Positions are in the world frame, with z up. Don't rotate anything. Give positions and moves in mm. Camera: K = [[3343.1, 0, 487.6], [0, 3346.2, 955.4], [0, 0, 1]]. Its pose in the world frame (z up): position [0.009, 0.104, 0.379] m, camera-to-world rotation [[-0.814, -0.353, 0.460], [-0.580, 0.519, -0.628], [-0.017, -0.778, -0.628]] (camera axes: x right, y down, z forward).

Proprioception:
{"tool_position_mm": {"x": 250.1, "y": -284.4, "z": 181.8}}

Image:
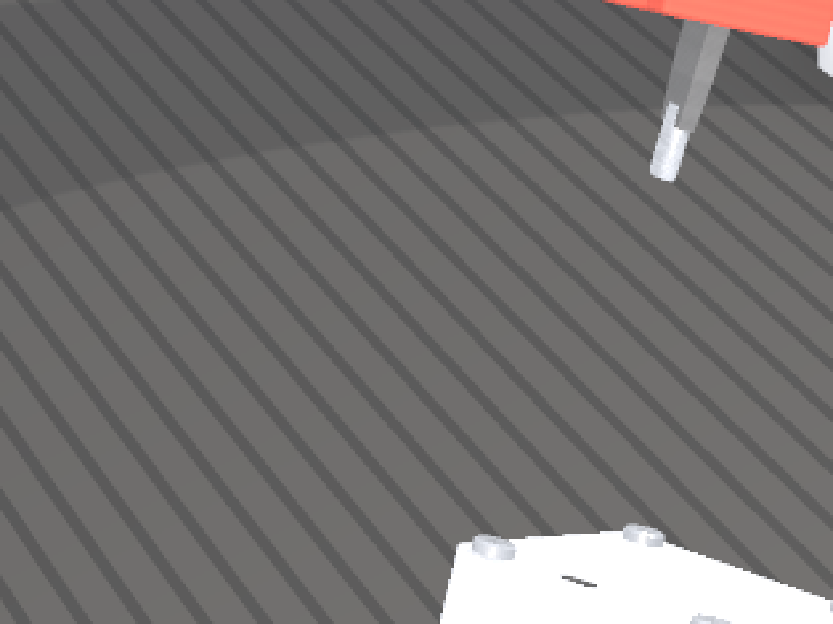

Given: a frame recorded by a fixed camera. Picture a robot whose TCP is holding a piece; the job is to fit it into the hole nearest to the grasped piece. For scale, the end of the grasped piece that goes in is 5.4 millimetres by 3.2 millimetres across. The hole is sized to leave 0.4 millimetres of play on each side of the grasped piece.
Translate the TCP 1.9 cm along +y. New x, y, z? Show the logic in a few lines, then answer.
Now at {"x": 250.1, "y": -284.4, "z": 181.8}
Move by {"x": 0.0, "y": 19.0, "z": 0.0}
x: 250.1 + 0.0 = 250.1
y: -284.4 + 19.0 = -265.4
z: 181.8 + 0.0 = 181.8
Final answer: {"x": 250.1, "y": -265.4, "z": 181.8}
